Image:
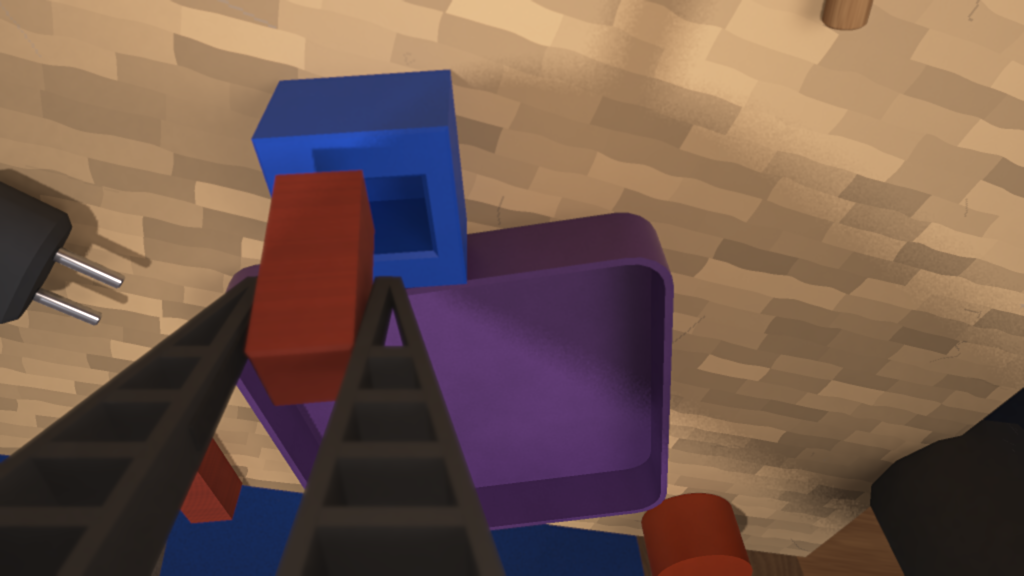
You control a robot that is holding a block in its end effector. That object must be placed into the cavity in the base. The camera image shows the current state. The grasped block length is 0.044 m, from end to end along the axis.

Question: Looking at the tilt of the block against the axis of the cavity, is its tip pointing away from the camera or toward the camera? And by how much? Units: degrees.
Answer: Toward, 7.8°
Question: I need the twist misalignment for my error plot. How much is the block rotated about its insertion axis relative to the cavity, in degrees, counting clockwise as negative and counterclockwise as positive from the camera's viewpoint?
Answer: -2.9°
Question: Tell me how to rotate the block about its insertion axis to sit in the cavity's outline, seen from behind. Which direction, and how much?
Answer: Counterclockwise, 2.9 degrees
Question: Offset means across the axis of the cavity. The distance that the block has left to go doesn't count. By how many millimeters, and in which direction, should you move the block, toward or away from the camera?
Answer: 12 mm away from the camera
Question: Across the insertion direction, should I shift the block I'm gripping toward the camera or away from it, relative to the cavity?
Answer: I should shift it away from the camera.
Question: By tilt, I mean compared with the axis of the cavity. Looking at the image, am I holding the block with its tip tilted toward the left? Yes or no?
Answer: Yes
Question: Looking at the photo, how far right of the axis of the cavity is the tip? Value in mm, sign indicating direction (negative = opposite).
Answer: -12
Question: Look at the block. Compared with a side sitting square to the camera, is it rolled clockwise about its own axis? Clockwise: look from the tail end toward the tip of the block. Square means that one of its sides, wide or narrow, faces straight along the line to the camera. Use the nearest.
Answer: No
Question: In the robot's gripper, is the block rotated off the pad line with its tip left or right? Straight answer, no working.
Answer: Left
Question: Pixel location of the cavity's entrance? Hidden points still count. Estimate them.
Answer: [381, 221]
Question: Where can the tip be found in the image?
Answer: [327, 201]
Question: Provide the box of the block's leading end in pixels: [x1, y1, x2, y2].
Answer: [280, 170, 370, 229]
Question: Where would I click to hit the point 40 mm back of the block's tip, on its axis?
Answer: [312, 361]
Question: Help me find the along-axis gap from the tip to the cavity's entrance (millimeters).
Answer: 14 mm
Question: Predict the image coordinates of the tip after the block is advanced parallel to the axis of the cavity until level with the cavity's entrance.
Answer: [337, 167]
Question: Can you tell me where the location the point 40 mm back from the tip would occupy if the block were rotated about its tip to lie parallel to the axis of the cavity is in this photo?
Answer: [290, 338]
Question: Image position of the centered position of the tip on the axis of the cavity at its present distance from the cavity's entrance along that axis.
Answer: [376, 256]
